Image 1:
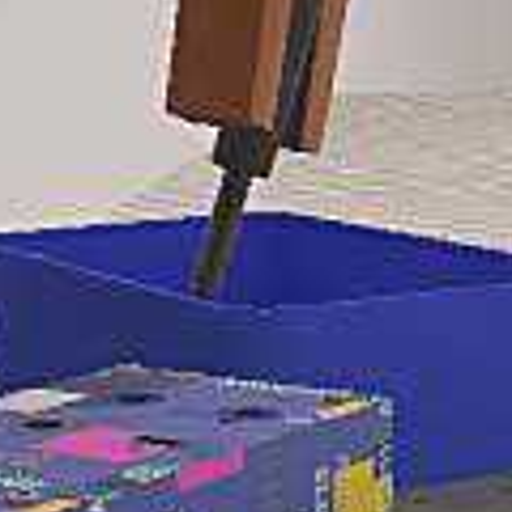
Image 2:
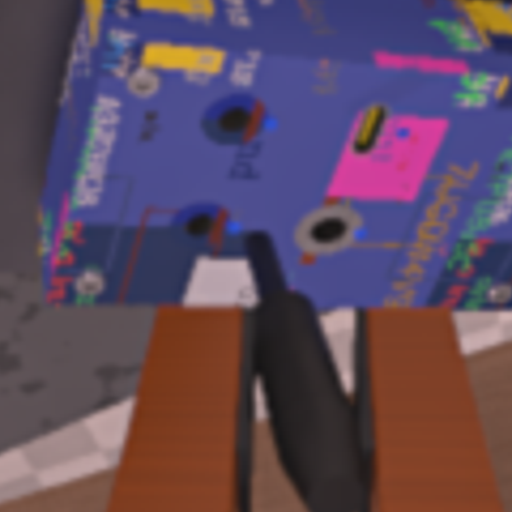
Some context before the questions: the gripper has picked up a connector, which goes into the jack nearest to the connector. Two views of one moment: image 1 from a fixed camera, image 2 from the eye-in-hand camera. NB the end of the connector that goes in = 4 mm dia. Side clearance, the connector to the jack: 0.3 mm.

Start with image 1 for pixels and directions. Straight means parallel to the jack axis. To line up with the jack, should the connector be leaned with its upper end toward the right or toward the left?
Its upper end should be leaned toward the left.
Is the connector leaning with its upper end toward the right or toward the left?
Its upper end is leaning toward the right.
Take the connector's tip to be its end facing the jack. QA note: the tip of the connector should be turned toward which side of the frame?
Right
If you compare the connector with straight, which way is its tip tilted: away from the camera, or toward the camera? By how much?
Away from the camera, 4 degrees
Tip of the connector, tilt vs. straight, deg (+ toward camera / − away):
-4°
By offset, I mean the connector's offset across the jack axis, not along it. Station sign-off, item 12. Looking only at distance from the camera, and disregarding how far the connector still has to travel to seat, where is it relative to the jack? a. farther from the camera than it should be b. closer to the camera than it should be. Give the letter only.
a
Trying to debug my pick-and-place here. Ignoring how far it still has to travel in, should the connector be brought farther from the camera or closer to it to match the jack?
Closer
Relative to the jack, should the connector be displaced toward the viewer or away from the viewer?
Toward the viewer
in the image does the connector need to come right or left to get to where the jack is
right
